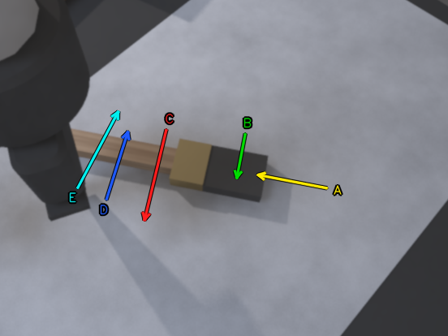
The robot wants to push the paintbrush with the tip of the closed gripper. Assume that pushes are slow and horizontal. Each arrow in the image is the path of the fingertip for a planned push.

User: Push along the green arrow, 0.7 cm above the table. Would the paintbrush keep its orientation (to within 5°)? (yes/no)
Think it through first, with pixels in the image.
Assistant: The push goes from (245, 134) to (236, 177).
In the image, it goes mostly down.
The center of mass is at (173, 161).
The push's line passes right of the center of mass.
Pushing down, right of the center of mass, turns it clockwise.
Answer: no
